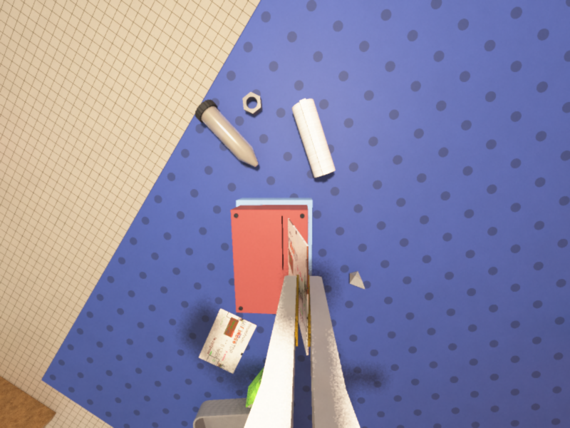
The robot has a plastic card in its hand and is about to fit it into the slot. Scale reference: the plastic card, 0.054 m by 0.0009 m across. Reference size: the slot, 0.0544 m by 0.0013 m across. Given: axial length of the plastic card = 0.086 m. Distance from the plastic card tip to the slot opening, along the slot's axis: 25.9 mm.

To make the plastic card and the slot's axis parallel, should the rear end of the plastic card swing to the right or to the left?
left

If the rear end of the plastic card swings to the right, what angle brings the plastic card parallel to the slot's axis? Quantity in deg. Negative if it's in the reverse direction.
-9

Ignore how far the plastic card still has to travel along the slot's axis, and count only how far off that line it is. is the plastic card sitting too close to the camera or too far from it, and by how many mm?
too close to the camera, 4.7 mm

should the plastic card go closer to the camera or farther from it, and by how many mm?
farther from the camera, 4.7 mm

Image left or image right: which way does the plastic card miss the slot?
Image right

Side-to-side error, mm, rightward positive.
6.7 mm

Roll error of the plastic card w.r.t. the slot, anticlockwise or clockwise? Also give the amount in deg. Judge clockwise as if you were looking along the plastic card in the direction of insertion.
0°

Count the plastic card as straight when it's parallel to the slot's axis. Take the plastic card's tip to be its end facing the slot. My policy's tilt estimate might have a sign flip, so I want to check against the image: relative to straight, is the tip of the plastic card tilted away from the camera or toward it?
The tip is tilted away from the camera.

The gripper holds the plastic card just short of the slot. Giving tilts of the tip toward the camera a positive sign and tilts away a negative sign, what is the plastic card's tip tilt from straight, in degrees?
-5°

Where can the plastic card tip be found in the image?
[288, 249]

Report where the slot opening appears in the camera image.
[282, 243]

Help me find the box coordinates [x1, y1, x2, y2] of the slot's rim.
[281, 216, 283, 269]

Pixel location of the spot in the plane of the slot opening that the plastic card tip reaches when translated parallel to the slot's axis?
[290, 240]

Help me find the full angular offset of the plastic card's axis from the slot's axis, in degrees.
10
